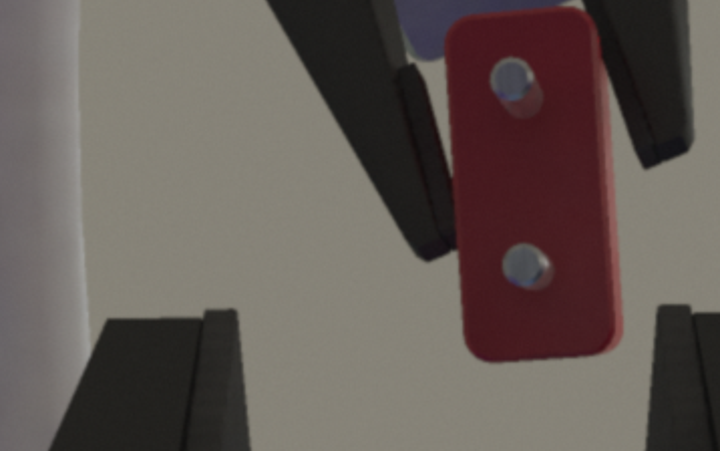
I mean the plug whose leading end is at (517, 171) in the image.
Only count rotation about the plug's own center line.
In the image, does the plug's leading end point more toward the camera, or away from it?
Toward
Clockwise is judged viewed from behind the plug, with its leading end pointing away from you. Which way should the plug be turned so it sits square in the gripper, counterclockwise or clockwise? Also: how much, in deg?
Clockwise, 18°
